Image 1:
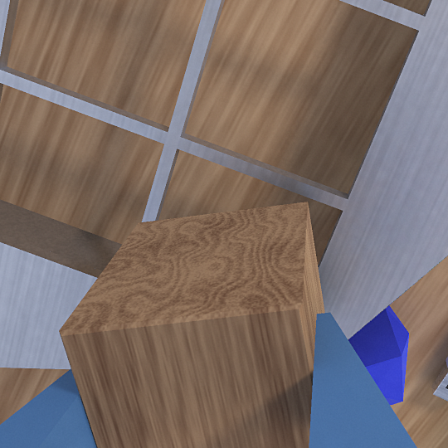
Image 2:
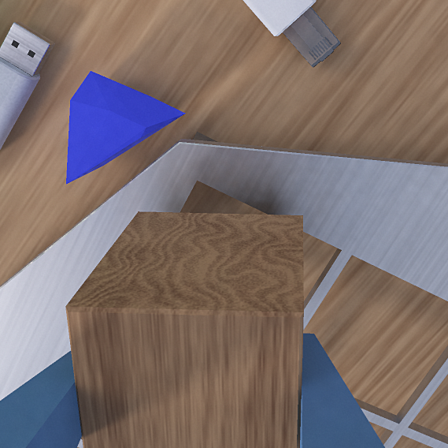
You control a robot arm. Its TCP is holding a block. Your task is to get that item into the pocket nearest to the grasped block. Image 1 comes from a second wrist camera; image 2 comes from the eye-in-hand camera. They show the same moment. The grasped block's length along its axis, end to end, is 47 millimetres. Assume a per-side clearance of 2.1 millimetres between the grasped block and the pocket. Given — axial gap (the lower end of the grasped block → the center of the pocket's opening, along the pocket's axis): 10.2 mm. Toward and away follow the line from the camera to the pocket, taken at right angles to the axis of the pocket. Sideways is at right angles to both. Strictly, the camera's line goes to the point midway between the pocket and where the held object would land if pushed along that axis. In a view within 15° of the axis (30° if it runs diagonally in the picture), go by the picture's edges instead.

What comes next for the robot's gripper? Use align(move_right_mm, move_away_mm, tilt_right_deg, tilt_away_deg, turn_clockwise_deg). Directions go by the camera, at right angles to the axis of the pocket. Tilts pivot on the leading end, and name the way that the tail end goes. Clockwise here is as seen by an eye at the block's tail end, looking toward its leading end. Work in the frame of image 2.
align(3.3, 4.7, 4, 0, 28)
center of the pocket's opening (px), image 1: (233, 252)
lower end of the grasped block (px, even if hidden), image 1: (238, 285)
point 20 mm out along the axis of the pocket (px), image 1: (216, 290)
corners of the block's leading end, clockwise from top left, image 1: (142, 223), (305, 203), (327, 343), (177, 360)
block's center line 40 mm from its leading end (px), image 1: (210, 392)
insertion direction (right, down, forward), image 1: [0.09, -0.28, 0.96]
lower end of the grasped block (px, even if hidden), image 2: (222, 284)
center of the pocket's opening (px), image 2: (233, 280)
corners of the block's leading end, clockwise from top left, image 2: (141, 212), (300, 216), (297, 351), (151, 347)
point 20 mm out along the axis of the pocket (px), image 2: (230, 319)
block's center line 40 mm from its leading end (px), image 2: (195, 383)
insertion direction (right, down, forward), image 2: [-0.06, -0.29, 0.96]
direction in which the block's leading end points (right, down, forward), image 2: [0.01, -0.28, 0.96]
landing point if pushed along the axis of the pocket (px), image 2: (225, 267)
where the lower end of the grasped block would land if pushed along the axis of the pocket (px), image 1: (245, 266)
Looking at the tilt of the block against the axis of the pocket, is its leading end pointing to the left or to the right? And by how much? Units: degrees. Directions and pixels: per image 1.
left, 3.8 degrees
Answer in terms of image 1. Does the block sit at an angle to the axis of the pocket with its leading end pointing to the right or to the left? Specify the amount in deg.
left, 3.8 degrees
